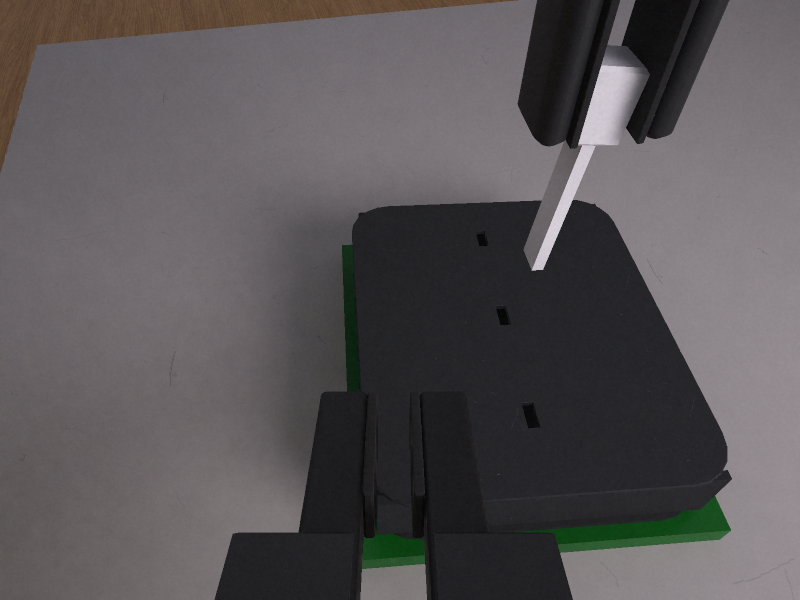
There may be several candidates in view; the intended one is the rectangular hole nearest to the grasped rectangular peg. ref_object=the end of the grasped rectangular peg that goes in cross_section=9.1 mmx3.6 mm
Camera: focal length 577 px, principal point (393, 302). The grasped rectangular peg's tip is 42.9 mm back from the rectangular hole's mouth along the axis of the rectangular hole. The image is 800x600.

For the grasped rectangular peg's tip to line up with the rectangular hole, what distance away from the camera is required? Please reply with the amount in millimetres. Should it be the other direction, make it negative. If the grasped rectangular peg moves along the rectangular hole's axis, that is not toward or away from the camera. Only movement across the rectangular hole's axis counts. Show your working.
Tip at (532, 261), rectangular hole at (503, 314)
Gap along the axis ≈ 42.9 mm
Pushed straight in, it lands at (508, 345)
Its miss has a component of 28.3 px toward the camera
Scale that way ≈ 2.03 px/mm
Offset = 28.3 / 2.03 = 13.9 mm
=> 13.9
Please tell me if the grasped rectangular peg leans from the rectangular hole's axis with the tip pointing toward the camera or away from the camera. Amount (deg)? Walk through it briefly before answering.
Tip at (532, 261)
50 mm back along its center line: (591, 114)
If it were straight, that would be at (573, 114)
The difference has a component of 4.6 px away from the camera
At about 2.07 px/mm, that's 4.6 / 2.07 = 2.2 mm
Its upper end leans asin(2.2 / 50) = 3° that way, so its tip points toward the camera
=> Toward, 3 deg
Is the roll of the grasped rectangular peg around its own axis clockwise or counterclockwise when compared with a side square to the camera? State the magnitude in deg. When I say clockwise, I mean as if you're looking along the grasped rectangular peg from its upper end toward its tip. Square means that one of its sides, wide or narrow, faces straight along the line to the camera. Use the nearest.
Counterclockwise, 31 deg
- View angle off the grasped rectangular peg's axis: 51 deg
